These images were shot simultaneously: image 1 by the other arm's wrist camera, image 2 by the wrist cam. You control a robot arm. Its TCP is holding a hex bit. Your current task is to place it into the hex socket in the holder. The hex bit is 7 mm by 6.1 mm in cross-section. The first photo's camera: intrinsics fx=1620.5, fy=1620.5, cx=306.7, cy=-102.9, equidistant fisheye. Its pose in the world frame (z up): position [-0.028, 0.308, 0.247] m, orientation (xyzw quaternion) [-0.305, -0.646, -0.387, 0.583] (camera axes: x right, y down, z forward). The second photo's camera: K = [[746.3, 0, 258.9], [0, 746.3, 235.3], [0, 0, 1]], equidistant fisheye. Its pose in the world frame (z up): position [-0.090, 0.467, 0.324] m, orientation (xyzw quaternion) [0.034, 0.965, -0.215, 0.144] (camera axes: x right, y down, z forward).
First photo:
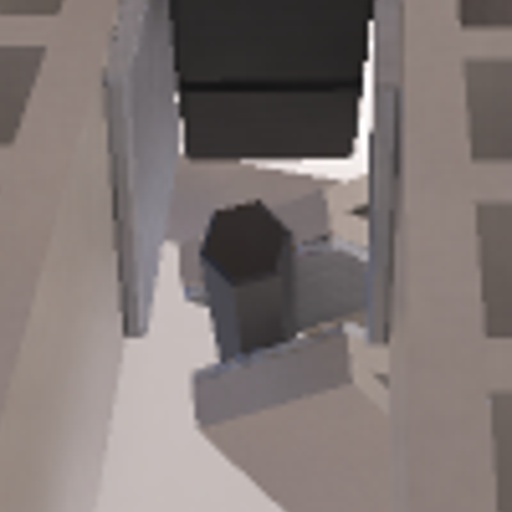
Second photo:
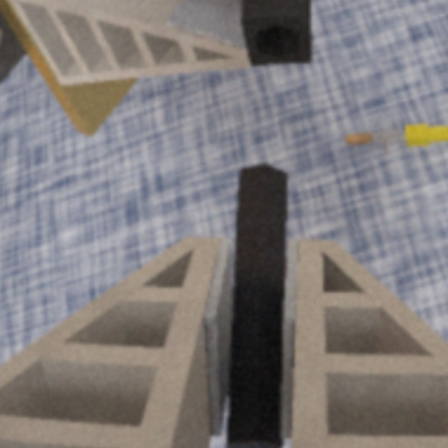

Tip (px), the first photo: (246, 241)
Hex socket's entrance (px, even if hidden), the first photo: (268, 90)
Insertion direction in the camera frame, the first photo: [0.03, -0.54, -0.84]
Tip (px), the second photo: (262, 175)
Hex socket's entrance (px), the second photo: (277, 41)
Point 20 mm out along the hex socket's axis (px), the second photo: (275, 159)
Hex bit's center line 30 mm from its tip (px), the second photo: (255, 403)
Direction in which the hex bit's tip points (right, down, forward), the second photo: [0.03, -0.88, 0.47]
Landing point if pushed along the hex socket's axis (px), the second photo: (266, 49)
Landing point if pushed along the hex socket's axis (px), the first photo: (243, 117)
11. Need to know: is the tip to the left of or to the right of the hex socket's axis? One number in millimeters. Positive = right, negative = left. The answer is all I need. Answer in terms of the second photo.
-2
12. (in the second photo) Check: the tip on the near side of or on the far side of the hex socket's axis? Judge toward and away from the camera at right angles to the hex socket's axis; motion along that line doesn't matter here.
Far side
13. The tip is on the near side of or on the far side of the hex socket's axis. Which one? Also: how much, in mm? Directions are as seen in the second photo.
Far side, 2 mm
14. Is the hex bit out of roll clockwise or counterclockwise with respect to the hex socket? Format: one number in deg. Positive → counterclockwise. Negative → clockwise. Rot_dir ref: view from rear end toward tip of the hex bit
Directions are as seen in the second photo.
-13
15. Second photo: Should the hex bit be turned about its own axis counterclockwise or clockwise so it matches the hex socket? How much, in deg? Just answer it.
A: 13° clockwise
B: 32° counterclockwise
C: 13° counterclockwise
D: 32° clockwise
C
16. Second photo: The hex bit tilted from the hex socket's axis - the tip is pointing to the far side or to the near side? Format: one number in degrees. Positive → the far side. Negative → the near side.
2
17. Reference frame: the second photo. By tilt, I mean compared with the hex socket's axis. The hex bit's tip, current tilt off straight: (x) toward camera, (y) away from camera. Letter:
y
